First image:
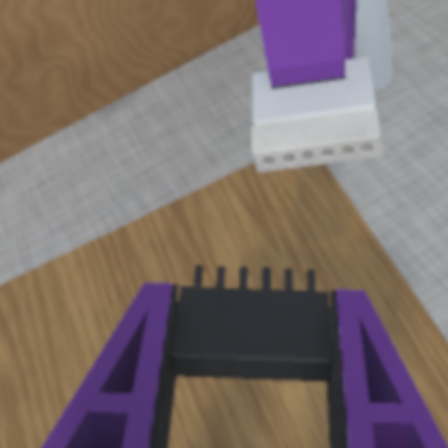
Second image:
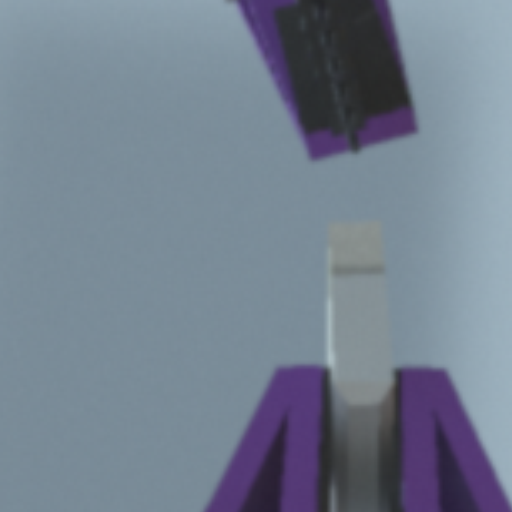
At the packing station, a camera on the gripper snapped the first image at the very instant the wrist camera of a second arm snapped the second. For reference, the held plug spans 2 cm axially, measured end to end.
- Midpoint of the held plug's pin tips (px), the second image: (340, 89)
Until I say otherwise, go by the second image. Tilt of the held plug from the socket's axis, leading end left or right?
Right
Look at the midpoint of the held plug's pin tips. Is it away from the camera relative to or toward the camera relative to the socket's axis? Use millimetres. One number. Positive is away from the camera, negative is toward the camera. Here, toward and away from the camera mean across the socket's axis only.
-11
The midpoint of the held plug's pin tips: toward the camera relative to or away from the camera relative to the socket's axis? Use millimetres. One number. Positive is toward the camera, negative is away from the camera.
11
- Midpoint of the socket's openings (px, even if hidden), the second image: (353, 306)
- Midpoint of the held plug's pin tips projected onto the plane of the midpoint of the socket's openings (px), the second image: (347, 221)
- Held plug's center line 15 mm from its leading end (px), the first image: (252, 343)
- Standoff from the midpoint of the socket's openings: 24 mm
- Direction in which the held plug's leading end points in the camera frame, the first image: [0.02, -0.48, 0.88]
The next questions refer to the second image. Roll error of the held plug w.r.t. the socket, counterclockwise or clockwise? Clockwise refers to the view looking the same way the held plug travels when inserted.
Clockwise
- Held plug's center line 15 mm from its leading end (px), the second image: (321, 25)
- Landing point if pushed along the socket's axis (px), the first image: (255, 160)
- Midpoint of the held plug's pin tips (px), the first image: (255, 269)
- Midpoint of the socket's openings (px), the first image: (318, 155)
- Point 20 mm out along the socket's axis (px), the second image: (347, 190)
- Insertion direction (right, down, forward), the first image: [0.00, -0.59, 0.81]
